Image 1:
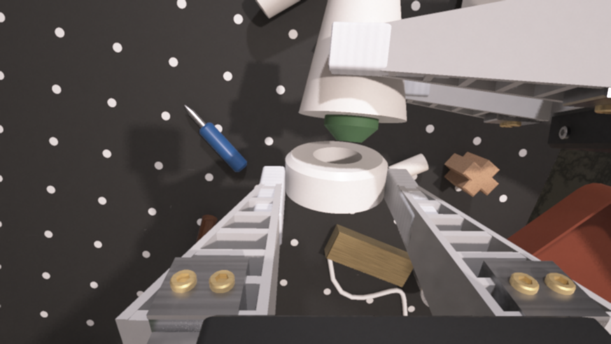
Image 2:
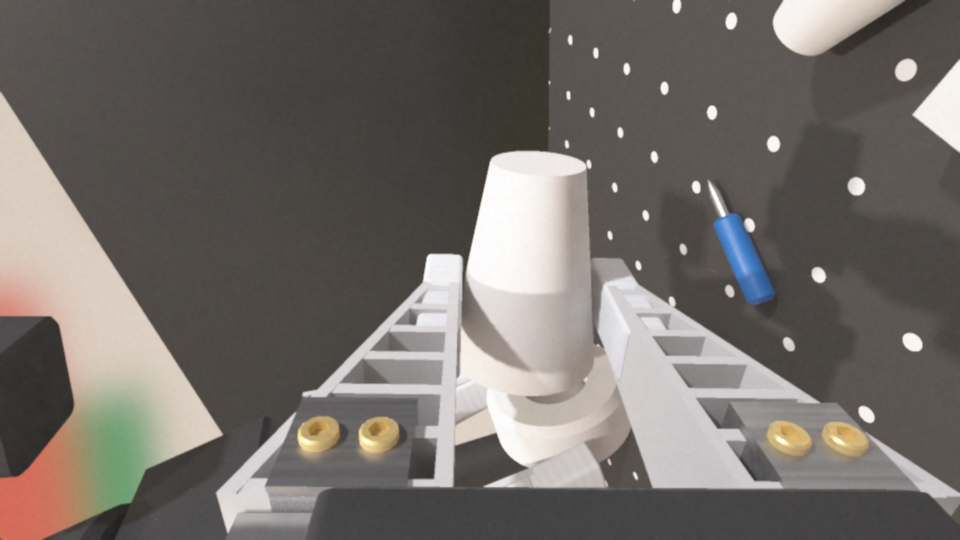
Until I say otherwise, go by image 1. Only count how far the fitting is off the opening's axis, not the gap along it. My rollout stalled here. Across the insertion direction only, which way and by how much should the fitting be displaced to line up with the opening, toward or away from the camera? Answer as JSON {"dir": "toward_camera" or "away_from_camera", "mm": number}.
{"dir": "away_from_camera", "mm": 9.4}
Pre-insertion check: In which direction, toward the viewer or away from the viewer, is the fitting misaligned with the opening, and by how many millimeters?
Toward the viewer, 9.4 mm
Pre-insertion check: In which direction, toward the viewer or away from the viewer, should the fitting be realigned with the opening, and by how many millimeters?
Away from the viewer, 9.4 mm
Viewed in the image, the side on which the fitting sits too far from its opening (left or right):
Right
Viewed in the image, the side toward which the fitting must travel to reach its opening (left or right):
Left
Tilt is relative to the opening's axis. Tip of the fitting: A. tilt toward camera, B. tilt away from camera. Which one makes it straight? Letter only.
B
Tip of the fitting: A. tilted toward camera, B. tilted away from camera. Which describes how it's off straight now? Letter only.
A
